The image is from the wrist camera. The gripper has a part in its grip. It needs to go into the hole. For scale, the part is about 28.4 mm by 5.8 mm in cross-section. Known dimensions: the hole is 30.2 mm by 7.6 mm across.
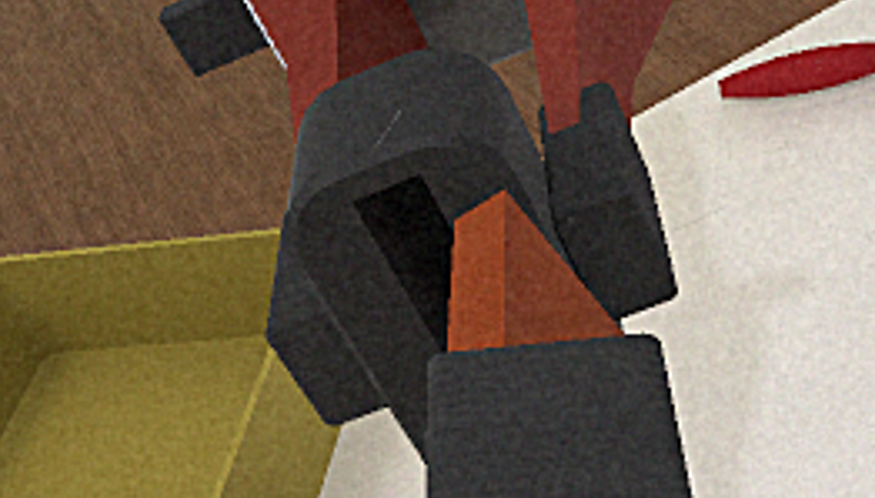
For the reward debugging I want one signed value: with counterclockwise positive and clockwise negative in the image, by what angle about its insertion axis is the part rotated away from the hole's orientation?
12°
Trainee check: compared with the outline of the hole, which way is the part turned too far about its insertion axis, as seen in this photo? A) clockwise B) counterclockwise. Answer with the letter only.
B
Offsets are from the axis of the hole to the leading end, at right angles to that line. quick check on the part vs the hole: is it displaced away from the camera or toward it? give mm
toward the camera, 4.7 mm
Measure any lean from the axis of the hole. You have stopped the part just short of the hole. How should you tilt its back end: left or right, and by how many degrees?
Right, 3°
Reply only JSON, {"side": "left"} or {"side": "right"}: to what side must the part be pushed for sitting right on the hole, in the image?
{"side": "left"}
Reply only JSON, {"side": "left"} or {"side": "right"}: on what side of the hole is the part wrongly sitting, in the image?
{"side": "right"}
